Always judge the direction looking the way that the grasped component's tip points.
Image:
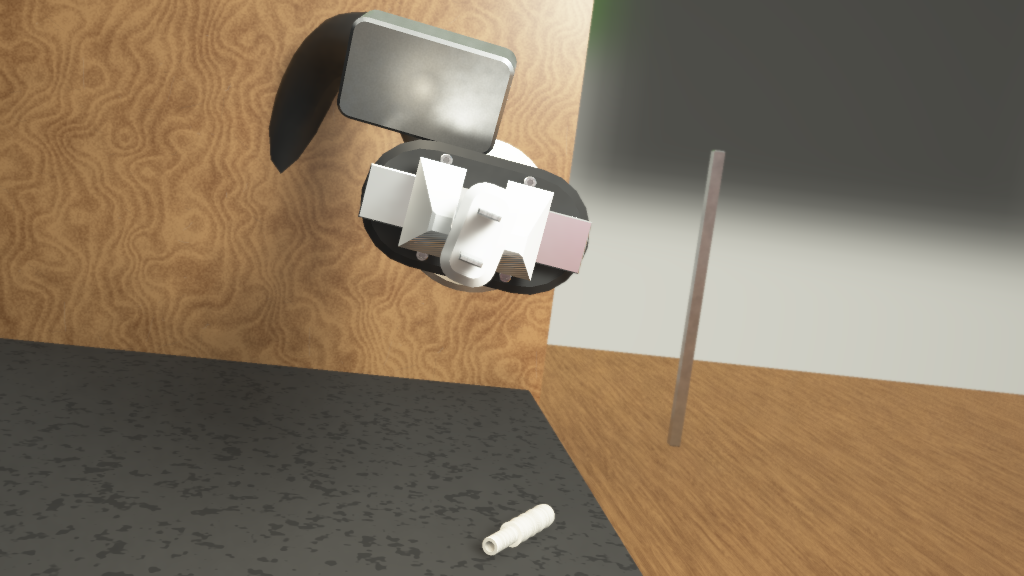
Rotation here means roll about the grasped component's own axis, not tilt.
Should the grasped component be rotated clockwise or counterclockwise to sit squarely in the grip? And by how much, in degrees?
Clockwise, 7°
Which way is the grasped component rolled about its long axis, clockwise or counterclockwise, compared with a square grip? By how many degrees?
Counterclockwise, 7°
